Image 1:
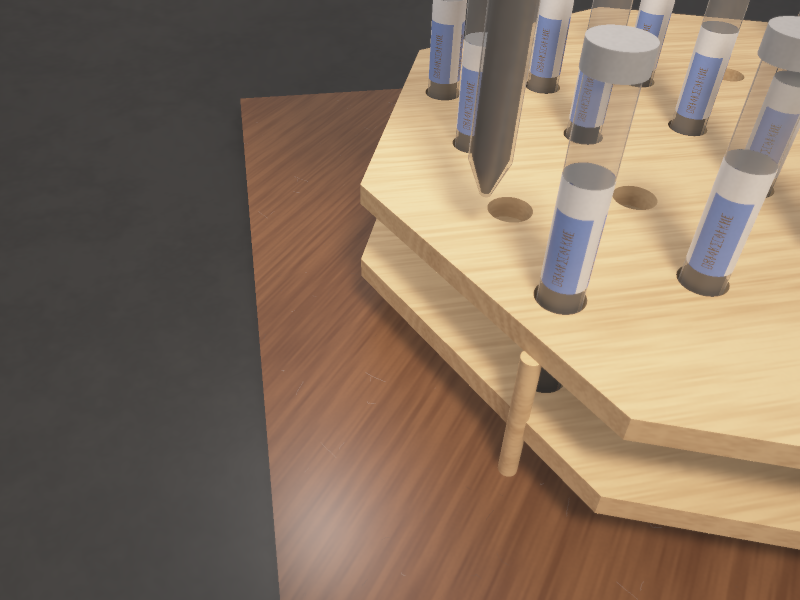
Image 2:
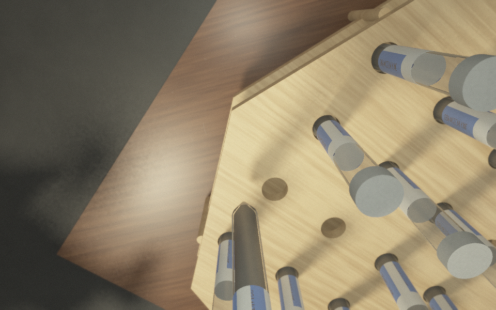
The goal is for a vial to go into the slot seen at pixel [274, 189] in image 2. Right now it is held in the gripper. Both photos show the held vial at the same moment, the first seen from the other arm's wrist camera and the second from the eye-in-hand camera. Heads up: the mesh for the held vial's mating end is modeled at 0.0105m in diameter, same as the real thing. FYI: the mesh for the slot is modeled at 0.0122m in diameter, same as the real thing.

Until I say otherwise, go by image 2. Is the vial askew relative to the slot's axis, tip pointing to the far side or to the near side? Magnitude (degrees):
0°
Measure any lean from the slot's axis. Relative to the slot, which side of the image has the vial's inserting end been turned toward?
Left
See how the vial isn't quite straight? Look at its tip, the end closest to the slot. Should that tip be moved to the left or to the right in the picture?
Right
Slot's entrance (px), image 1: (510, 209)
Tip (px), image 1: (485, 194)
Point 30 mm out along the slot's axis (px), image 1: (526, 103)
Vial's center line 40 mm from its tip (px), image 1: (510, 26)
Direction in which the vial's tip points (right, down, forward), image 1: [-0.05, 0.77, 0.64]
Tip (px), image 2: (243, 204)
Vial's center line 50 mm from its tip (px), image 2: (250, 292)
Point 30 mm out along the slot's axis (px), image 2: (282, 227)
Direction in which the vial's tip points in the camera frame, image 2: [-0.04, -0.37, 0.93]
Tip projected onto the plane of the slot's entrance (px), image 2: (243, 191)
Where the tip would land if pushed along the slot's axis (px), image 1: (480, 233)
